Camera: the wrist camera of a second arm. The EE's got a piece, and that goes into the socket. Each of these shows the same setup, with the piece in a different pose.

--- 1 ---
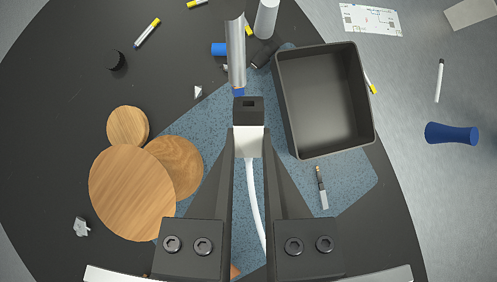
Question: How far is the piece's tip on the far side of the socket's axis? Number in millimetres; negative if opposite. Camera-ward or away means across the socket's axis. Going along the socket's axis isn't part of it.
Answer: 3.2
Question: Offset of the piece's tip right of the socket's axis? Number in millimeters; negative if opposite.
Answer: -4.1
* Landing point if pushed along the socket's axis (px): (238, 99)
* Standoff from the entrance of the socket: 2.5 mm

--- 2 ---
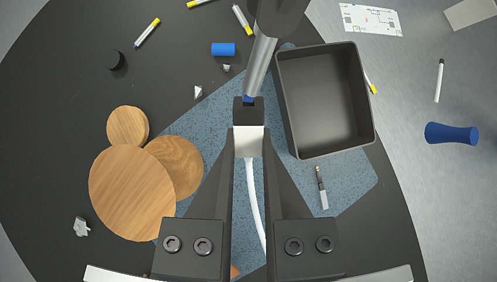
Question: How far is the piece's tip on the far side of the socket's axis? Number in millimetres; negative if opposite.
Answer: -1.0
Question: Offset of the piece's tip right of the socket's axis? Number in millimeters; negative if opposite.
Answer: -0.6
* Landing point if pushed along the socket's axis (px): (247, 104)
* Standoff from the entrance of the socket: 2.6 mm

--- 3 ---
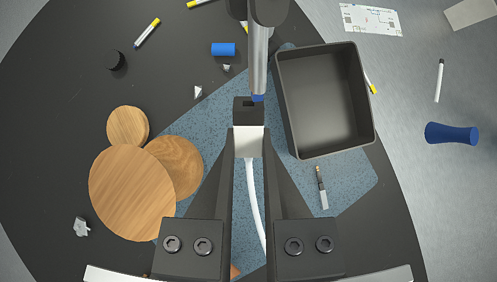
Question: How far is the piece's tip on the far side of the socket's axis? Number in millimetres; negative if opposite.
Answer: -0.3
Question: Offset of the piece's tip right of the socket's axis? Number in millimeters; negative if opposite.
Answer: 3.3
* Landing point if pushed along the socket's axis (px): (256, 103)
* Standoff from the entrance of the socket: 2.3 mm

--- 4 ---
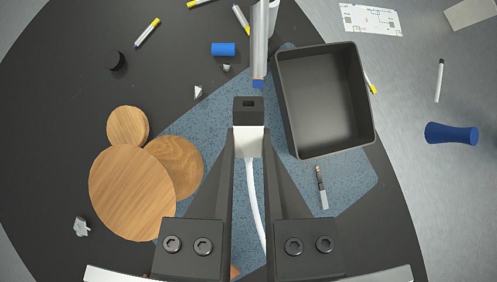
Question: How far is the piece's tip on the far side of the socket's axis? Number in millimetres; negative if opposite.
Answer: 0.6
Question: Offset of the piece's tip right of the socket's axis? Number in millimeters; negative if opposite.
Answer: 3.5
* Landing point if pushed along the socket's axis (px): (257, 102)
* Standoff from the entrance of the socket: 7.3 mm

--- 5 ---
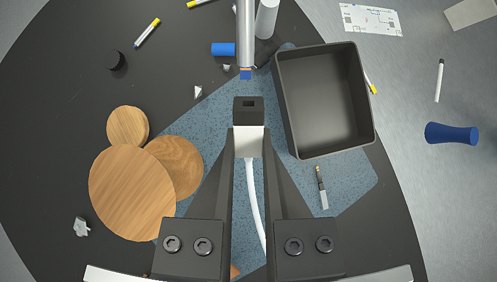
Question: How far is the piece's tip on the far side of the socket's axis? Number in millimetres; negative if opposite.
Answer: -0.3
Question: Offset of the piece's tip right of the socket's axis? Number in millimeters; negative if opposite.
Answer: -1.0
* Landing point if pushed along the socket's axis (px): (245, 103)
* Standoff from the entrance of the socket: 11.0 mm

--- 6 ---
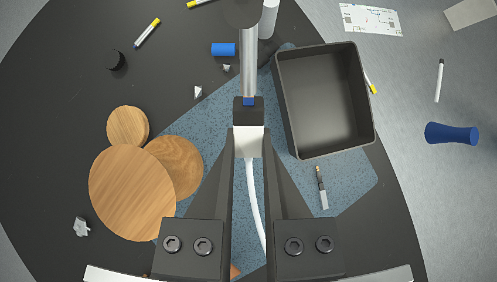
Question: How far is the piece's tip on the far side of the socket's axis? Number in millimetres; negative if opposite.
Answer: 0.0
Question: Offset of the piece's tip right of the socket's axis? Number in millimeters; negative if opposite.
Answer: 0.0
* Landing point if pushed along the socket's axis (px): (248, 103)
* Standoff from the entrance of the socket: 0.2 mm

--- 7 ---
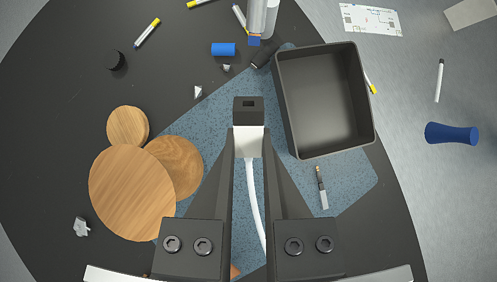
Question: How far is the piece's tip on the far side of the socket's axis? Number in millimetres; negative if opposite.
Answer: -0.5
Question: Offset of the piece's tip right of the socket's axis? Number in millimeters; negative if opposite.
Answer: 1.8
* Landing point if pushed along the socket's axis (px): (253, 104)
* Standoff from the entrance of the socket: 24.2 mm

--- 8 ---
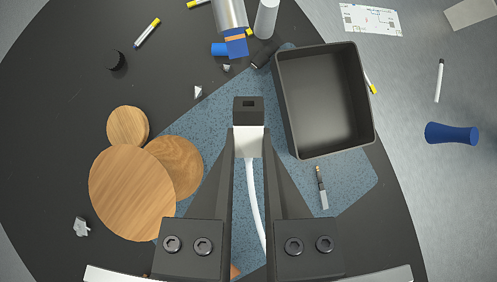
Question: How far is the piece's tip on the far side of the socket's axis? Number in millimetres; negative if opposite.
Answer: -34.6
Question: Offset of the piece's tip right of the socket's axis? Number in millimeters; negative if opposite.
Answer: -2.3
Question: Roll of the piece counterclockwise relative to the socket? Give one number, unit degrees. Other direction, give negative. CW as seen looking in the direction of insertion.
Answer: 2
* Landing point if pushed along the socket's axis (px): (241, 164)
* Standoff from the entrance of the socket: 29.9 mm
